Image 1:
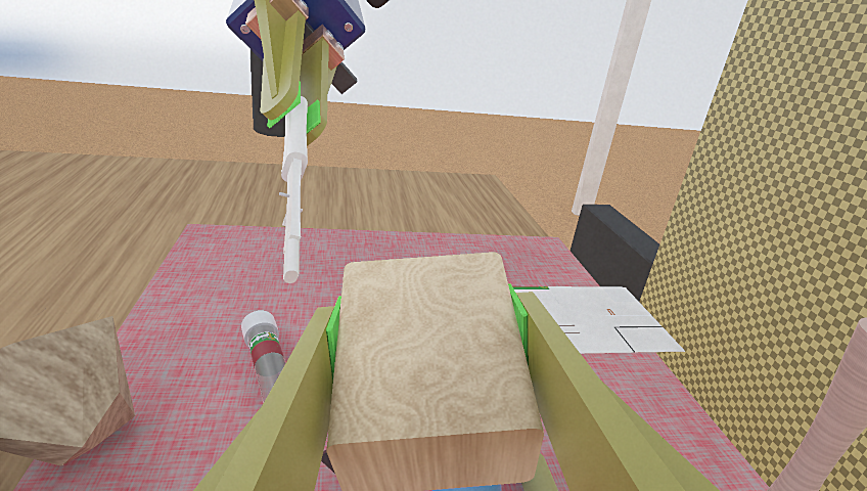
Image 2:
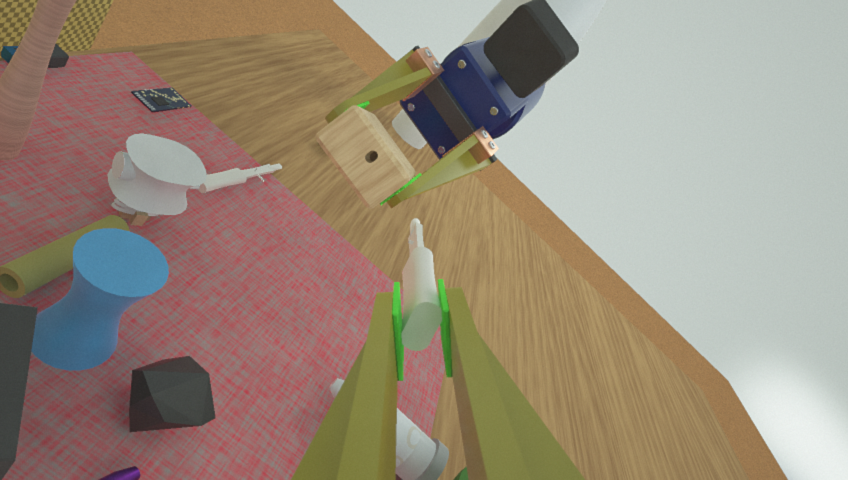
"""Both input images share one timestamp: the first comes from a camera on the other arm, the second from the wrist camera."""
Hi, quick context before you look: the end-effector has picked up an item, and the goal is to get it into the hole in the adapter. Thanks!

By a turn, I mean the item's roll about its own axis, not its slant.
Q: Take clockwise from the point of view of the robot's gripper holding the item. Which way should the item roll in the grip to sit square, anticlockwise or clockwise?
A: Anticlockwise
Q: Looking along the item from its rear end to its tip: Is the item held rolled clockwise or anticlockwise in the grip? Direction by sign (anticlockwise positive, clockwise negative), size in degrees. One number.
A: -29
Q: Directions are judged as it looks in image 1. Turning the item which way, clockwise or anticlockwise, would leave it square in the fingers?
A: Clockwise
